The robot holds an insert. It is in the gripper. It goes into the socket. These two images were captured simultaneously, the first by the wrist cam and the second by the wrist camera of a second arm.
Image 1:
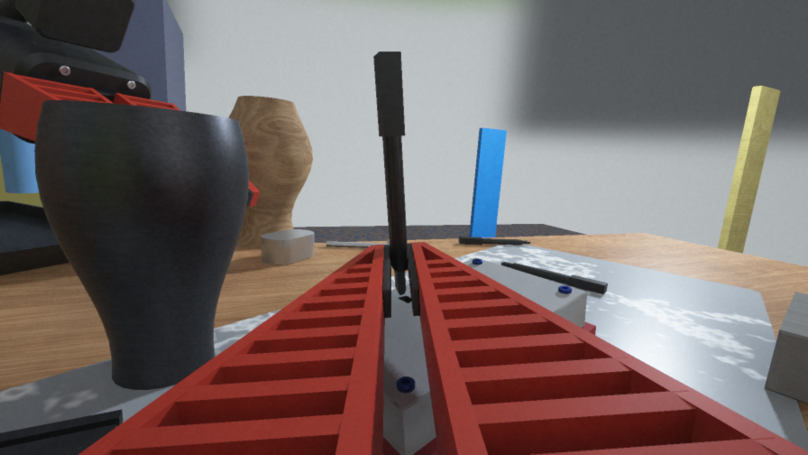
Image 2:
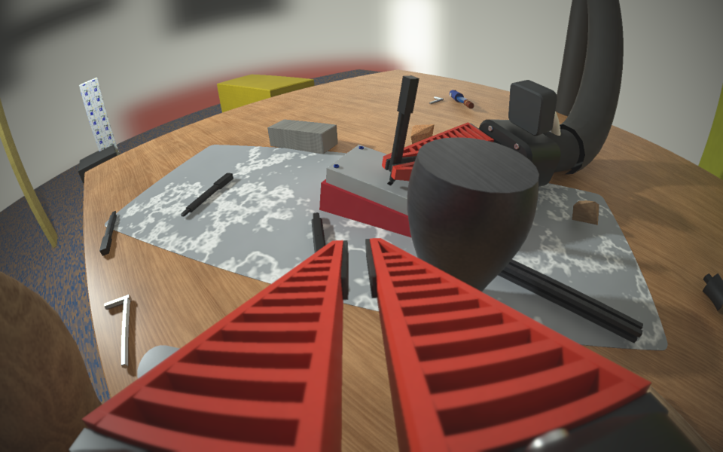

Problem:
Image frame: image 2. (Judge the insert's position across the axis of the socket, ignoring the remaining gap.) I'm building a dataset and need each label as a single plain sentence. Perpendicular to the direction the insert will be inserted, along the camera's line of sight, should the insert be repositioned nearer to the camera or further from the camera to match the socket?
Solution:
It should be repositioned further from the camera.
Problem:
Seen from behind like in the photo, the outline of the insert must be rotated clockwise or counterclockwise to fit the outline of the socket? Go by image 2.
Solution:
counterclockwise
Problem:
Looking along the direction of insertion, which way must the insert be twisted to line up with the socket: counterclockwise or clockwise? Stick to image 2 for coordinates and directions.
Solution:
counterclockwise
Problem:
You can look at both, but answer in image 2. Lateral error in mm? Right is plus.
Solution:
1.1 mm
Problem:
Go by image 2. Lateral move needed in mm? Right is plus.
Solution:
-1.1 mm
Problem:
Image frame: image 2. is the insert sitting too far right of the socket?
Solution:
yes
